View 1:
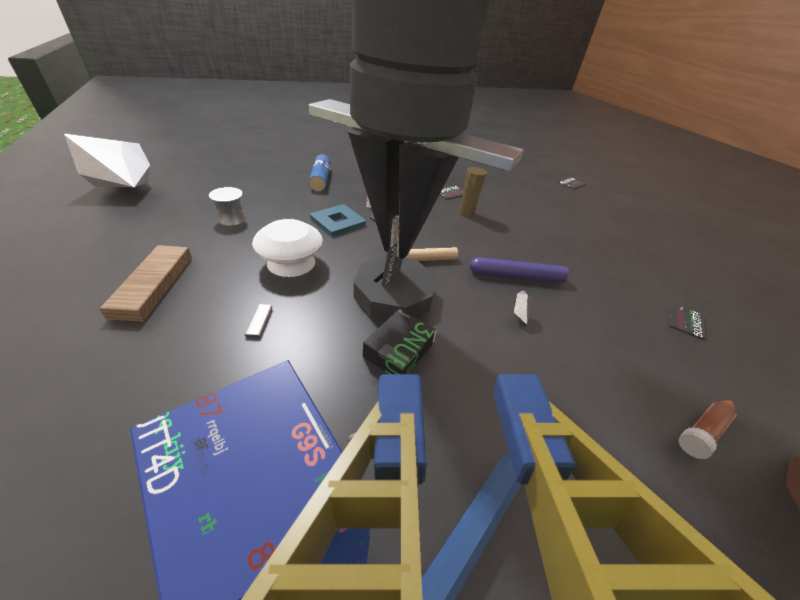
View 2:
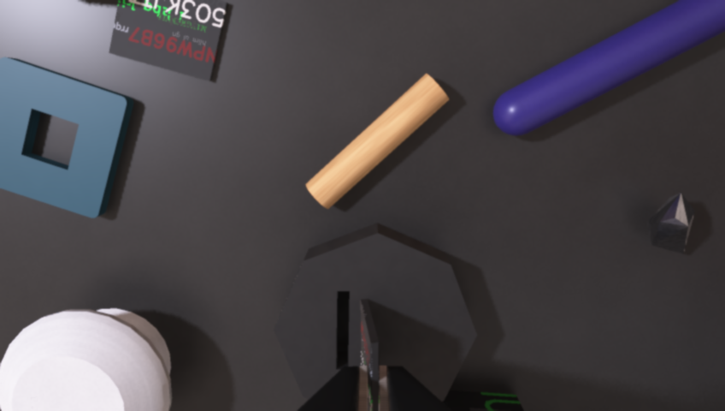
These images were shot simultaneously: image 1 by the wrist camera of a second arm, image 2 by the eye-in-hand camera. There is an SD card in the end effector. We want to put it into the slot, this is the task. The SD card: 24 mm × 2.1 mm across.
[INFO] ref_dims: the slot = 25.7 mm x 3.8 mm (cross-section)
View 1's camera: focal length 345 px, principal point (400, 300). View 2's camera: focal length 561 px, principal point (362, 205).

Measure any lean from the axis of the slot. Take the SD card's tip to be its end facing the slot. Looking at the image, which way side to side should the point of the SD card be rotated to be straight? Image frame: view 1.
Right
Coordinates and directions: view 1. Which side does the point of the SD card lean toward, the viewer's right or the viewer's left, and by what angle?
The viewer's left, 5°
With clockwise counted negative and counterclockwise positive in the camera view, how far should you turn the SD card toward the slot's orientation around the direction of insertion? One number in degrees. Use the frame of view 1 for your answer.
-2°
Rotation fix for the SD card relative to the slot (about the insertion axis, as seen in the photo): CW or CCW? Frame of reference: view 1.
CW
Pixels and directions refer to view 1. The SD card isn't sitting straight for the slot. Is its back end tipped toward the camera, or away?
Toward
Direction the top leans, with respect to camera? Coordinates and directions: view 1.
Toward the camera.
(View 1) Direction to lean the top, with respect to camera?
Away from the camera.
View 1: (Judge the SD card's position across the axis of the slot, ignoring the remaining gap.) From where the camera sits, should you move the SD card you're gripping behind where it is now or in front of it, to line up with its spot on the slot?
Behind
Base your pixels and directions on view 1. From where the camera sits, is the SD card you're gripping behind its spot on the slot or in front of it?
In front
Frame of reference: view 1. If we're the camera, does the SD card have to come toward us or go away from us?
away from us
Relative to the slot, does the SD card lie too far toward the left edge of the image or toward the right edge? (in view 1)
It lies too far toward the right edge.
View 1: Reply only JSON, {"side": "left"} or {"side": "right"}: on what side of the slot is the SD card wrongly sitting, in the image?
{"side": "right"}
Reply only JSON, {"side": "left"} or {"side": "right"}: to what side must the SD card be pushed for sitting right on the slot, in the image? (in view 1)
{"side": "left"}
